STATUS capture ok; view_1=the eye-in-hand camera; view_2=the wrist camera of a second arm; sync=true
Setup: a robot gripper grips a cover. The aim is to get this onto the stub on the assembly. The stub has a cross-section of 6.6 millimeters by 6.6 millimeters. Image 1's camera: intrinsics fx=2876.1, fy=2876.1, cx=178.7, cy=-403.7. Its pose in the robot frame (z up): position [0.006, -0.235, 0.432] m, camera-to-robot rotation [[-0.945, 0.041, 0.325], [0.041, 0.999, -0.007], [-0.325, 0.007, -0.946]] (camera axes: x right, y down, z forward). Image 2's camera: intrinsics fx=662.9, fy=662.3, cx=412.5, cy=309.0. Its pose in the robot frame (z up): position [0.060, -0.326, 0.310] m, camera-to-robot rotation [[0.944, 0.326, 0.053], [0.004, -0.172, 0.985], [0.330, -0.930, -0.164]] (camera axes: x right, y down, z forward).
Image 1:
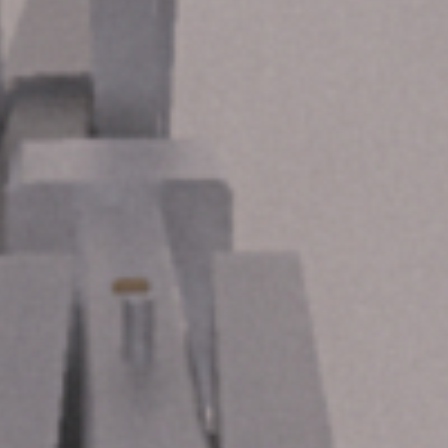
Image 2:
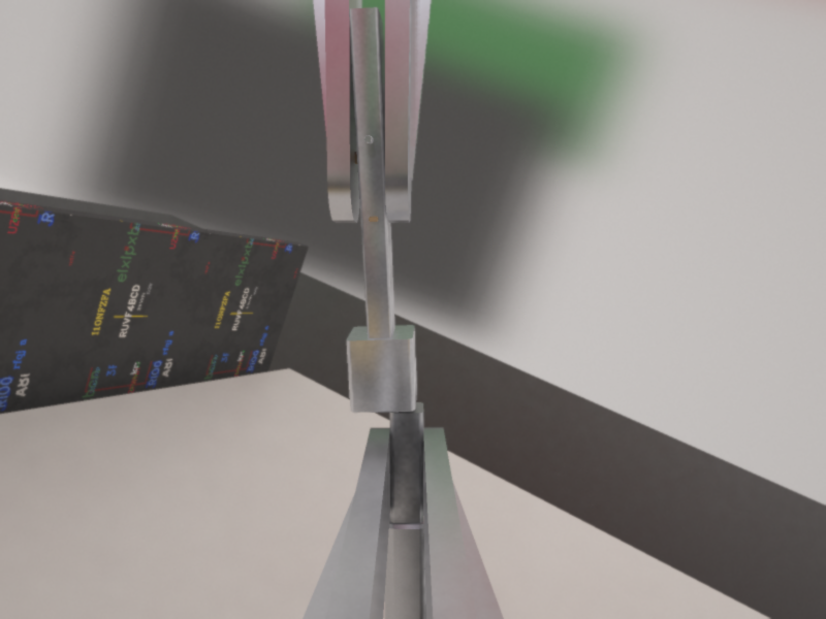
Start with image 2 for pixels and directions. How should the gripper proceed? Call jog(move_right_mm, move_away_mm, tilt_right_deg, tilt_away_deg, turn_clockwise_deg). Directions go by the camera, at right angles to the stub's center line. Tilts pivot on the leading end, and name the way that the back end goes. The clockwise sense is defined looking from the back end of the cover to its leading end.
jog(4.3, -2.1, 2, 1, -2)
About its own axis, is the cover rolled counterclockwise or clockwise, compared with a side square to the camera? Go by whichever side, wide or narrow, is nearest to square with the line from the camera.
Clockwise
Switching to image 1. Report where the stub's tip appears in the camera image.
(42, 211)
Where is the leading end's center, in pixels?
(115, 242)
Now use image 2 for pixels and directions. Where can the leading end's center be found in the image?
(385, 402)
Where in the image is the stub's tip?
(406, 407)
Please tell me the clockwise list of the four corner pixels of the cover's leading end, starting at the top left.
(357, 393), (417, 391), (415, 412), (349, 413)
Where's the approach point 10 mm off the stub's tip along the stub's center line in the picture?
(406, 358)
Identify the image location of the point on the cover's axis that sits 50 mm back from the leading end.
(372, 147)
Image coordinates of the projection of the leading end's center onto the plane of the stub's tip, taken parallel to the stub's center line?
(385, 404)
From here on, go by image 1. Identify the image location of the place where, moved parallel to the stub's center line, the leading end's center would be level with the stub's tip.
(115, 240)
